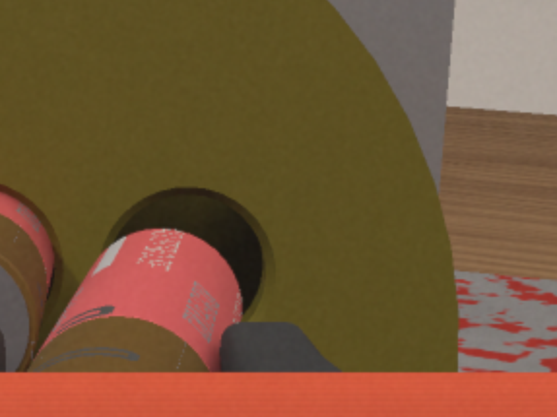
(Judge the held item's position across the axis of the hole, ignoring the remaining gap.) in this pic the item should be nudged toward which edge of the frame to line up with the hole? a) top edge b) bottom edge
a
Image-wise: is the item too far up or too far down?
Too far down
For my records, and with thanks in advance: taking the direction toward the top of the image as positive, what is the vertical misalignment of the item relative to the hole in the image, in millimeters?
-1 mm
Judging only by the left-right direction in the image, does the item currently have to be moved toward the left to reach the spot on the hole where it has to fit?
No
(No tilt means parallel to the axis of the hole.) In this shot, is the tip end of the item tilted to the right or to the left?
It's tilted to the right.
